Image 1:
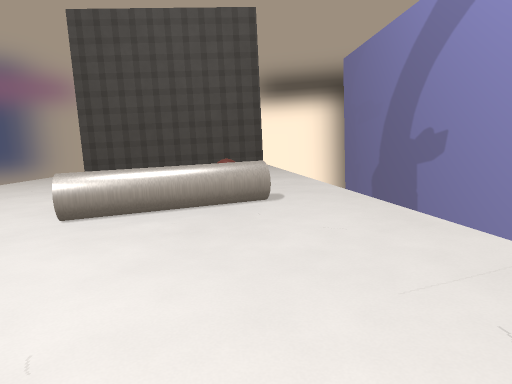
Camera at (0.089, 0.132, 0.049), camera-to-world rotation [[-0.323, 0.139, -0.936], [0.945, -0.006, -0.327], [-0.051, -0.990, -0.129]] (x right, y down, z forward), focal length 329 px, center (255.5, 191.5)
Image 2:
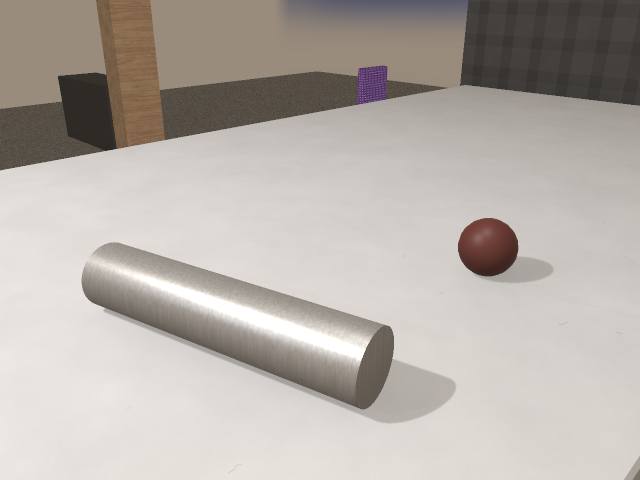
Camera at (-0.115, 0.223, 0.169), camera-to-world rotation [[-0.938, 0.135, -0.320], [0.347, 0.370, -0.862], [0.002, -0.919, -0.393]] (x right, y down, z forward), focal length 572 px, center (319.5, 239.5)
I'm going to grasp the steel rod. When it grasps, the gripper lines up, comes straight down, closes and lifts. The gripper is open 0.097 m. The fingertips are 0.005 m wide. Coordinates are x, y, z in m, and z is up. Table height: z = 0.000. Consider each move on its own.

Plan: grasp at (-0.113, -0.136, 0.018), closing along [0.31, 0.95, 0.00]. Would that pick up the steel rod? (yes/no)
no

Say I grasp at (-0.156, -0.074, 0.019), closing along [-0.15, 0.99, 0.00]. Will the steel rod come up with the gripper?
No.

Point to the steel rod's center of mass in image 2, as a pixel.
(223, 313)
